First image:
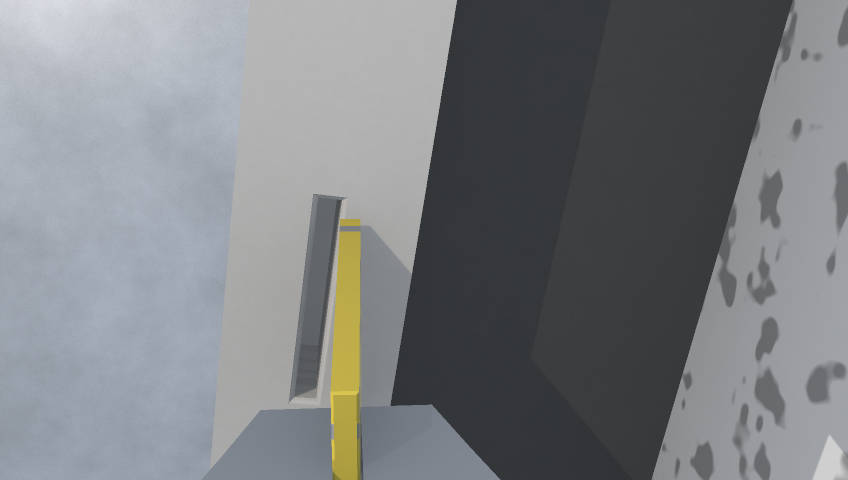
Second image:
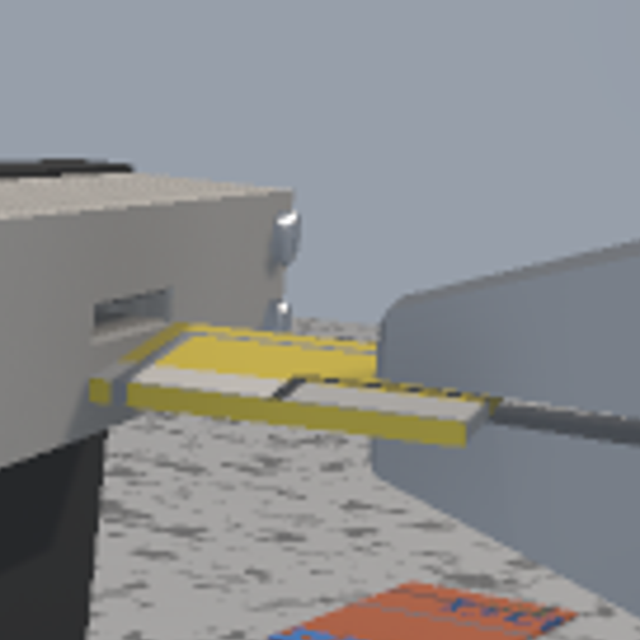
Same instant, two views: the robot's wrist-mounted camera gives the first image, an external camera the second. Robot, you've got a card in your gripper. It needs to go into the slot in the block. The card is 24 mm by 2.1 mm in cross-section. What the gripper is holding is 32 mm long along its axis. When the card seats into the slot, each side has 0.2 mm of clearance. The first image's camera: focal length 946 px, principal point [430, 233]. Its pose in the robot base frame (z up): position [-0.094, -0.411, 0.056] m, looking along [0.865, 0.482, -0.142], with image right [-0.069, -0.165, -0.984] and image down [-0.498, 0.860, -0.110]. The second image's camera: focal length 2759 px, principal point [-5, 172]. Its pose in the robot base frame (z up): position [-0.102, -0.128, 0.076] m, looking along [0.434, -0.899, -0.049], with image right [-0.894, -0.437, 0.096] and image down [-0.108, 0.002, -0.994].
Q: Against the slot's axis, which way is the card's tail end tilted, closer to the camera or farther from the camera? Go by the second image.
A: Closer
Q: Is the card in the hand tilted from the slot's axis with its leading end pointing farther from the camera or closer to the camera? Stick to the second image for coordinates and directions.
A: Farther
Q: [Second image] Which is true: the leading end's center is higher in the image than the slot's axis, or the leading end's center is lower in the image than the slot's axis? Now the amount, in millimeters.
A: Lower, 4 mm
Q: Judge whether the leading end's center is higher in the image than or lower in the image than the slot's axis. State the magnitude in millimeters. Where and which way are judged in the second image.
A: Lower, 4 mm
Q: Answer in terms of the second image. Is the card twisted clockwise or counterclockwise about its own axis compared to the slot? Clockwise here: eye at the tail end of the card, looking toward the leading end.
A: Counterclockwise
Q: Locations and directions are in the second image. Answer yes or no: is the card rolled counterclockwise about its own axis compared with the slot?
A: Yes
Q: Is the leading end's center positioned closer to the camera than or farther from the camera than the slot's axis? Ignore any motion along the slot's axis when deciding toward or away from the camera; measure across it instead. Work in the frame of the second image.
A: Closer
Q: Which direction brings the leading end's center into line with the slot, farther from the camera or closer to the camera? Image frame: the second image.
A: Farther
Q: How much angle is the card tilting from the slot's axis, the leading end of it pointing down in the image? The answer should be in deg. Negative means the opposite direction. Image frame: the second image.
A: 1
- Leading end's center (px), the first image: [351, 319]
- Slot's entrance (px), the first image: [316, 305]
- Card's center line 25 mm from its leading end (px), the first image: [348, 464]
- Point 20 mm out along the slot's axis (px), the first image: [312, 407]
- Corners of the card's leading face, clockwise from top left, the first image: [340, 218], [360, 218], [362, 410], [343, 411]
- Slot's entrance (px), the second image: [134, 315]
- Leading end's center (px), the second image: [132, 360]
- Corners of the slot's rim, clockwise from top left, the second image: [96, 309], [171, 293], [169, 319], [93, 338]
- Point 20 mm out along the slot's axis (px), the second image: [356, 343]
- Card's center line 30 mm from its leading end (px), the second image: [470, 399]
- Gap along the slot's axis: 1 mm
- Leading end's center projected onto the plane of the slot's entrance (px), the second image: [126, 359]
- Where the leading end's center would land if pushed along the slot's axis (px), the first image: [351, 316]
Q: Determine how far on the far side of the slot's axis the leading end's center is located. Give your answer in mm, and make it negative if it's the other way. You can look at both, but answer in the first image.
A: 1
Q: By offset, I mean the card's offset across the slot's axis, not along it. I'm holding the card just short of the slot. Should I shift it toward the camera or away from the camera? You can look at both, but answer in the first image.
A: I should shift it toward the camera.
